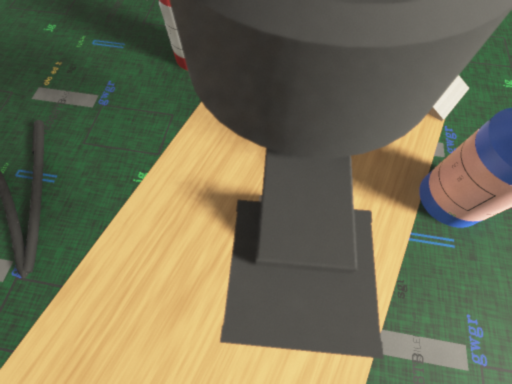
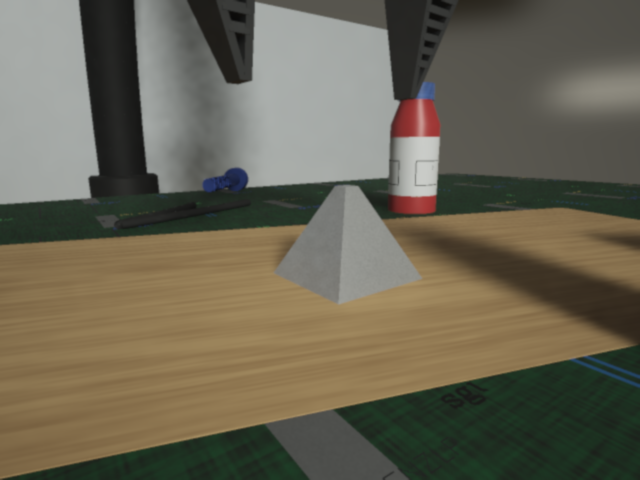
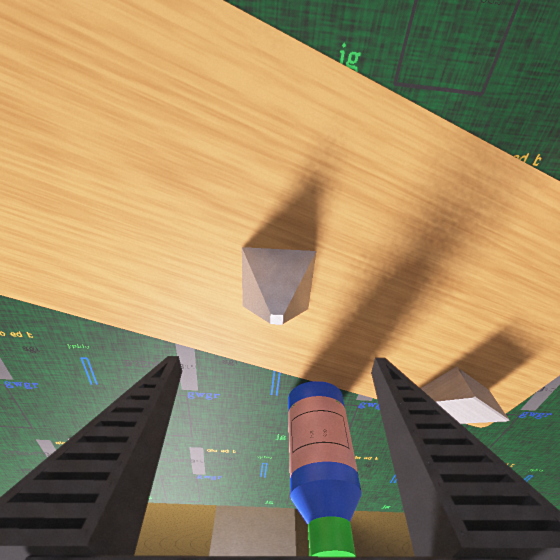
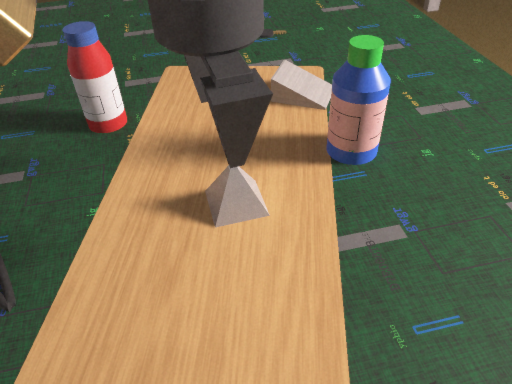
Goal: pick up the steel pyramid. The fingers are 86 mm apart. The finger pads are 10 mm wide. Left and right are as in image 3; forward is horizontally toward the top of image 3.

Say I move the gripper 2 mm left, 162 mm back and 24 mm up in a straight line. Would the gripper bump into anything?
Yes.
